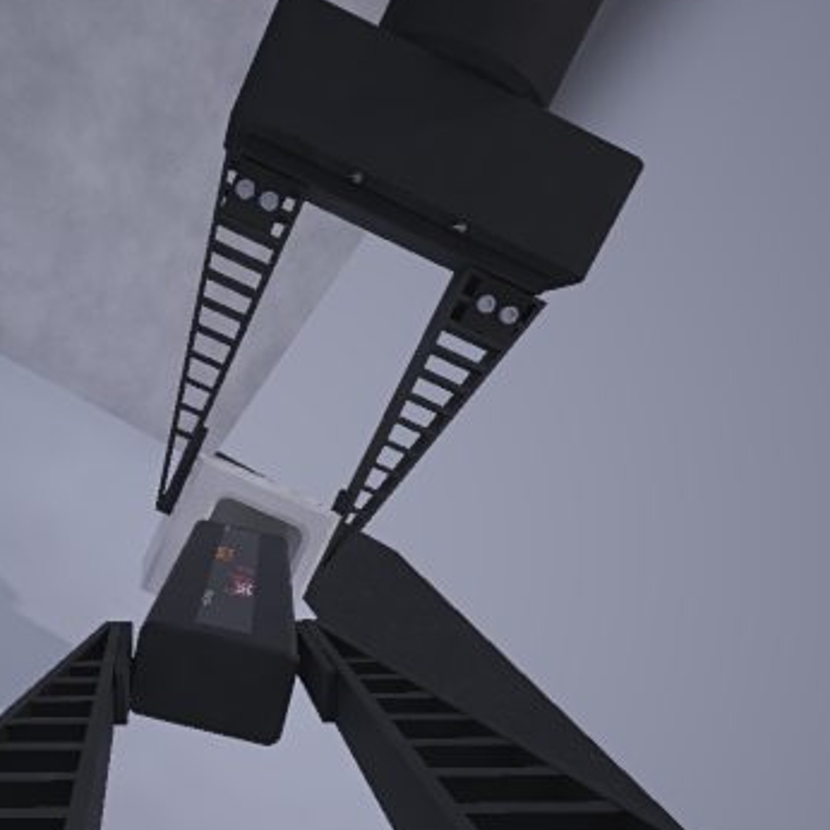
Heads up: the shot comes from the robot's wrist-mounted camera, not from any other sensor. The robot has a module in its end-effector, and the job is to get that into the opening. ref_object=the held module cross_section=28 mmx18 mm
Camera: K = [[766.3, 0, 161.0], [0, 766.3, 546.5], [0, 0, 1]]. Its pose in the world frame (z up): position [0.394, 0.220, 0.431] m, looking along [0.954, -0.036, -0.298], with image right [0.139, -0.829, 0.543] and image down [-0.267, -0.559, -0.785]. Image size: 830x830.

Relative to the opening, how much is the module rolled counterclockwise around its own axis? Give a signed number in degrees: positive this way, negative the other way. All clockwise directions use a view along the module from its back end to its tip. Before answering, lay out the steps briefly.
Across its tip, its midline runs from [192, 546] to [281, 566]
Matched to the opening, that would run from [195, 537] to [277, 575]
So it's rolled about 13° counterclockwise
Answer: 13
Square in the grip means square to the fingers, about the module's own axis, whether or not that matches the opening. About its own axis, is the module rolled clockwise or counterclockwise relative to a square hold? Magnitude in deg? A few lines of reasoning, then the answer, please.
Across its tip, its midline runs from [192, 546] to [281, 566]
Square in the fingers, that would run from [191, 555] to [282, 557]
So it's rolled about 11° clockwise
Answer: clockwise, 11 deg
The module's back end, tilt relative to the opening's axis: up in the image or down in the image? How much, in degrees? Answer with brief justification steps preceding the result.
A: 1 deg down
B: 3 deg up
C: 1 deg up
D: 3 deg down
Tip at [236, 556]
50 mm back along its center line: [226, 605]
If it were straight, that would be at [258, 596]
The difference has a component of 9.2 px down in the image
At about 4.19 px/mm, that's 9.2 / 4.19 = 2.2 mm
Its back end leans asin(2.2 / 50) = 3° that way, so its tip points up in the image
Answer: D
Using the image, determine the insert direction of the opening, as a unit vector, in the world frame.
[0.99, 0.07, -0.16]
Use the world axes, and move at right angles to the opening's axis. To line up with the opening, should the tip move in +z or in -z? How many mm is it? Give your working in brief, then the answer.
Move right ≈ 7.0 mm, along [0.14, -0.83, 0.54]
Move down in the image ≈ -0.4 mm, along [-0.10, -0.56, -0.83]
z: 7.0 × 0.54 + -0.4 × -0.83 = 4.1 mm
Answer: +z, 4.1 mm
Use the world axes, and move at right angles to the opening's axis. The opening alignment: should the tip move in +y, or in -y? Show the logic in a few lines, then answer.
Move right ≈ 7.0 mm, along [0.14, -0.83, 0.54]
Move down in the image ≈ -0.4 mm, along [-0.10, -0.56, -0.83]
y: 7.0 × -0.83 + -0.4 × -0.56 = -5.6 mm
Answer: -y
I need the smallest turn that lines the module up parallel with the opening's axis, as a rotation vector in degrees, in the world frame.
[0, 7, 6]
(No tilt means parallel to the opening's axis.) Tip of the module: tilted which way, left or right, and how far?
8° to the right
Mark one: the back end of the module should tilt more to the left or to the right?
right
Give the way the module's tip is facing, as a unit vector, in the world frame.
[1.00, -0.03, -0.04]
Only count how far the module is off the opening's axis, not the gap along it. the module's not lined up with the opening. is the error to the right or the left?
to the left
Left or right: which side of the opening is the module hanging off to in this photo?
left
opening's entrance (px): [251, 542]
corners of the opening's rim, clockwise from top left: [221, 493], [308, 532], [280, 589], [194, 552]
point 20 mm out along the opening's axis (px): [259, 553]
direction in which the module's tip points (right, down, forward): [0.14, -0.22, 0.97]
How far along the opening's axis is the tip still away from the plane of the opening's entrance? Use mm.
Can't tell exactly when looking along the axis: roughly 1 to 27 mm. A look from the side would help.
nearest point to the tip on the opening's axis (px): [260, 555]
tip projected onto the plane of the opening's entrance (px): [229, 543]
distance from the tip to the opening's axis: 7.0 mm
